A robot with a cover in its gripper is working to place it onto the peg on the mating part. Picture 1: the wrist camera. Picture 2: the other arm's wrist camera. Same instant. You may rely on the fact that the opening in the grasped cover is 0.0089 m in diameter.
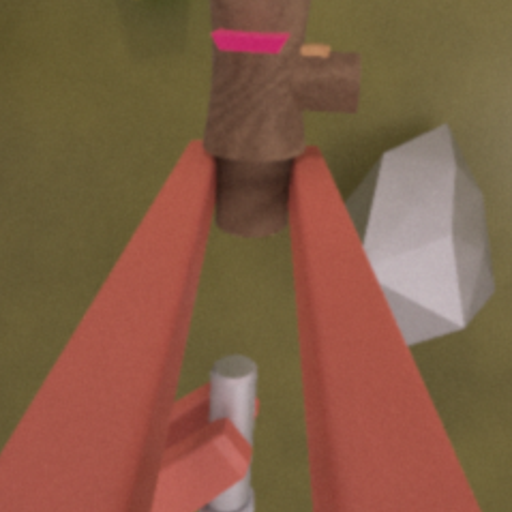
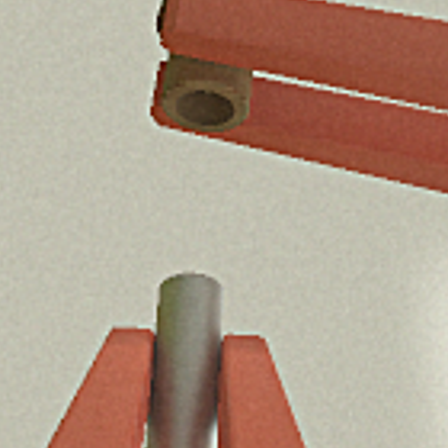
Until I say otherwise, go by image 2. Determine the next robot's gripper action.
Swing the cover's rear end 2° left, pivoting on its leading end. Move the cover 2 mm to the near side. Then guide it straight on.
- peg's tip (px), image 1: [234, 366]
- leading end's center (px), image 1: [251, 222]
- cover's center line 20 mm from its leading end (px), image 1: [255, 115]
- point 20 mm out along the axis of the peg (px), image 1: [240, 267]
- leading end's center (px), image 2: [205, 108]
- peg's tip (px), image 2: [192, 284]
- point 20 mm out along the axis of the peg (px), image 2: [201, 154]
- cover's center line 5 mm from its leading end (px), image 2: [208, 81]
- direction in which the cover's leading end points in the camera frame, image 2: [-0.08, 0.90, -0.43]
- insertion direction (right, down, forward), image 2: [-0.04, 0.90, -0.44]
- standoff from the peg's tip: 29 mm
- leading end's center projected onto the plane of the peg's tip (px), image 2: [192, 289]
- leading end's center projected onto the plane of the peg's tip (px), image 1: [242, 367]
